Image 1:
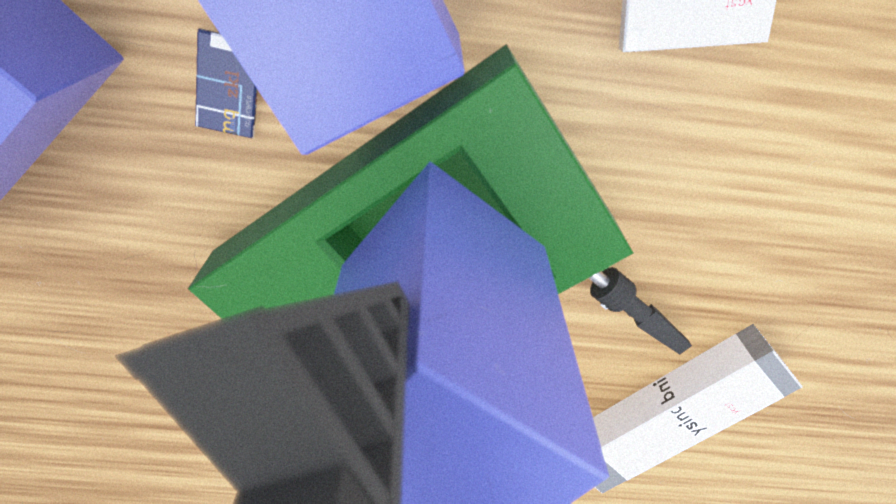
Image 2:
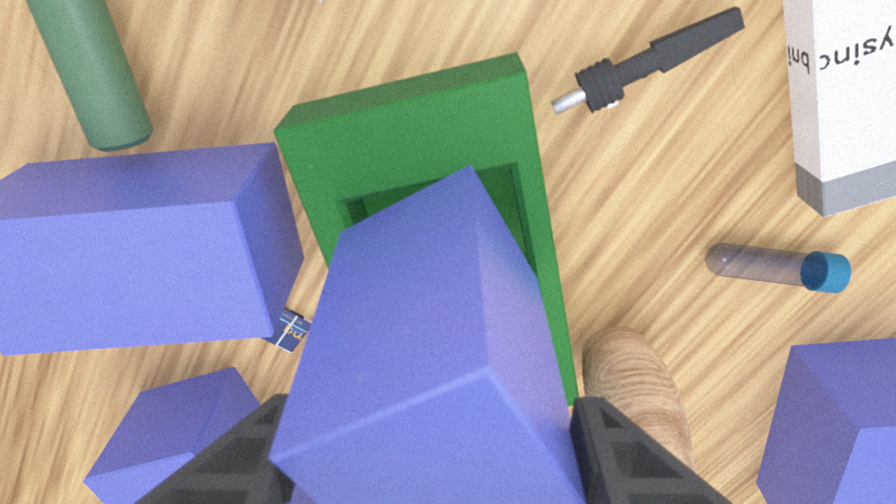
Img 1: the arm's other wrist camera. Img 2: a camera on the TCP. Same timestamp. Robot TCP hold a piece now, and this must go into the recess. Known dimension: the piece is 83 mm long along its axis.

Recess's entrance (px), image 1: [438, 259]
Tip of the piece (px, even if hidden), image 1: [442, 254]
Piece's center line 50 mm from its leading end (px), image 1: [441, 368]
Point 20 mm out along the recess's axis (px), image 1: [437, 297]
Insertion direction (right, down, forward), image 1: [-0.01, -0.51, 0.86]
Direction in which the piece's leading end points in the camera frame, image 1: [0.00, -0.52, 0.86]
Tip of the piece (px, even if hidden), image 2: [441, 254]
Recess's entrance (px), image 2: [446, 259]
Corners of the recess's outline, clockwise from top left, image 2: [343, 205], [511, 169], [537, 308], [390, 335]
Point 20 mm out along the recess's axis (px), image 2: [445, 297]
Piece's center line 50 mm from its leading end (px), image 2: [439, 368]
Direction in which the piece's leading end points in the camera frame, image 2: [0.00, -0.52, 0.86]
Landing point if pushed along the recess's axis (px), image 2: [441, 253]
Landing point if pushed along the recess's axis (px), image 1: [442, 254]

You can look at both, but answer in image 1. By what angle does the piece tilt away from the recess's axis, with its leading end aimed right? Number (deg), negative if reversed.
+0.5

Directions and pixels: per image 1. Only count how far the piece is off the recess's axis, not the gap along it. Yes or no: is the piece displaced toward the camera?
Yes

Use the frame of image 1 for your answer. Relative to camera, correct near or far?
Far

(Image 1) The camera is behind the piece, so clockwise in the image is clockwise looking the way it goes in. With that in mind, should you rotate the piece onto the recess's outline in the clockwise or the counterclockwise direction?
Rotate it in the clockwise direction.

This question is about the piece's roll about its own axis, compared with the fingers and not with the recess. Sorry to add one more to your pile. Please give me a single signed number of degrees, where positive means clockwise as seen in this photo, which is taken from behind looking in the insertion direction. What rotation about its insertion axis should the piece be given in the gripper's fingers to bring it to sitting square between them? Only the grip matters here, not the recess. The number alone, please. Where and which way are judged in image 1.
30.4

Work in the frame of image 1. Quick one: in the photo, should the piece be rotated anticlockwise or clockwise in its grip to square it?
It should be rotated clockwise in its grip.

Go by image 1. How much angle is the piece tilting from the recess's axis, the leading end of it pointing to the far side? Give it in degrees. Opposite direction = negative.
-0.4

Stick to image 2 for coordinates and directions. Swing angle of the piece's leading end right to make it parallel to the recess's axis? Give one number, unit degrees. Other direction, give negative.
+0.2
